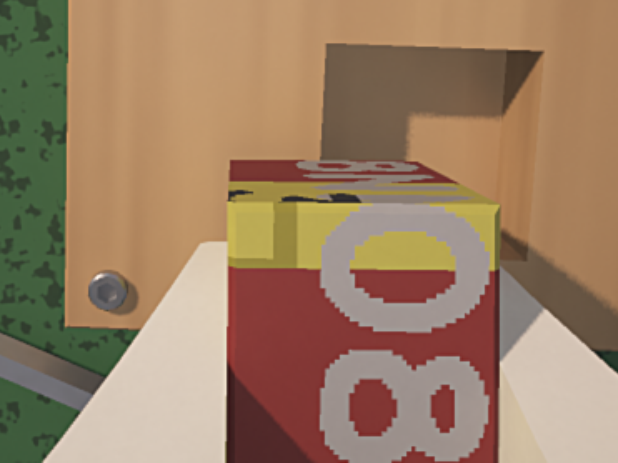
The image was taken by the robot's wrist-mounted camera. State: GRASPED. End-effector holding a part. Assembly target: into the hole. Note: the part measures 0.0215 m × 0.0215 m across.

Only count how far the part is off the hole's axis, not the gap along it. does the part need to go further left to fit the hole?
no

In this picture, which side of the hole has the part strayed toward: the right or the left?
It has strayed toward the left.

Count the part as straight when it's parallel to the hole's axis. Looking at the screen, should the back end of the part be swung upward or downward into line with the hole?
downward

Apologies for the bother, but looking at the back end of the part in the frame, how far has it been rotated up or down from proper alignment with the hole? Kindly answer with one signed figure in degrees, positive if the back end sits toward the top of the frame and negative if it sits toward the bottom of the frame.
+6°

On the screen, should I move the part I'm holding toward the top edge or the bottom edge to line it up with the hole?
top

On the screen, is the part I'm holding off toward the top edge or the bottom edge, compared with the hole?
bottom

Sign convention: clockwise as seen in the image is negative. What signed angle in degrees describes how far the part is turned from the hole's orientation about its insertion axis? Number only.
2

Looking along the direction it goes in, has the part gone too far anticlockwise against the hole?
Yes
